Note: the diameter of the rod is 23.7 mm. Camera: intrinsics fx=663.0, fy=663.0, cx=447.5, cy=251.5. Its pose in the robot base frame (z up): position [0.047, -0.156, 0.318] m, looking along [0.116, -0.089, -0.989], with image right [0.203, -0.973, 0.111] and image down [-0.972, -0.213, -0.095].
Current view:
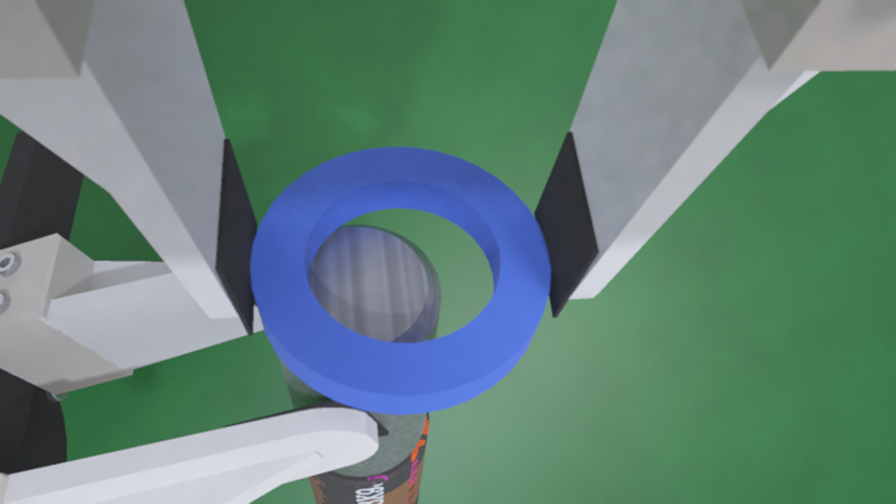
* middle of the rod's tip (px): [354, 284]
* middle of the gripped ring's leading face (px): [402, 280]
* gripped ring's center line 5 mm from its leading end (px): [403, 259]
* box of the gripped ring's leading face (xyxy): [258, 174, 540, 415]
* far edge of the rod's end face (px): [354, 226]
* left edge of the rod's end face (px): [279, 286]
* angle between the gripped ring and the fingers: 8 degrees
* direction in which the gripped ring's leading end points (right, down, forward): [-0.09, 0.57, 0.82]
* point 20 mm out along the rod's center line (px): [347, 185]
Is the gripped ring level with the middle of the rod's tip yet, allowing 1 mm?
yes
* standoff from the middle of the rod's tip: 0.7 mm
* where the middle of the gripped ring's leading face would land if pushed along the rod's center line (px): [402, 283]
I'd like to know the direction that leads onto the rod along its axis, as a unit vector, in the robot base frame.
[-0.49, -0.12, -0.86]
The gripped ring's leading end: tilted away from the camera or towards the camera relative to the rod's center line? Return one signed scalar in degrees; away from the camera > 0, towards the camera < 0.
1
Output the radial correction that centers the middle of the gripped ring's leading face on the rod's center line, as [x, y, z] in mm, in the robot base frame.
[-1.5, 6.2, 0.0]
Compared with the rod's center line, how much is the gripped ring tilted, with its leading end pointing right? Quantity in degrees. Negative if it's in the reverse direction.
-1
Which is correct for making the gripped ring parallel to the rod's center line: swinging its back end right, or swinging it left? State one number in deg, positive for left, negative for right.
1
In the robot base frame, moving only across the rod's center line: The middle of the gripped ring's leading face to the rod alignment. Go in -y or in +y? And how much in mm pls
+y, 6.2 mm
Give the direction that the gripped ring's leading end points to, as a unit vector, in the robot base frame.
[-0.48, -0.10, -0.87]
